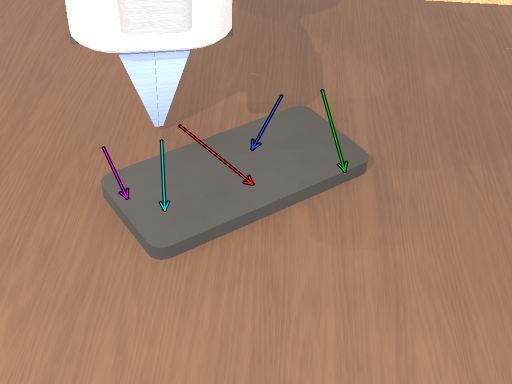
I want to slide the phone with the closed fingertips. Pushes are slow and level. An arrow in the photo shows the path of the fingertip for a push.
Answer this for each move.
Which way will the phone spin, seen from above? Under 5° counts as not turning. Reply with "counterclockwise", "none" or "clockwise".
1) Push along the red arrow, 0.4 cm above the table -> none
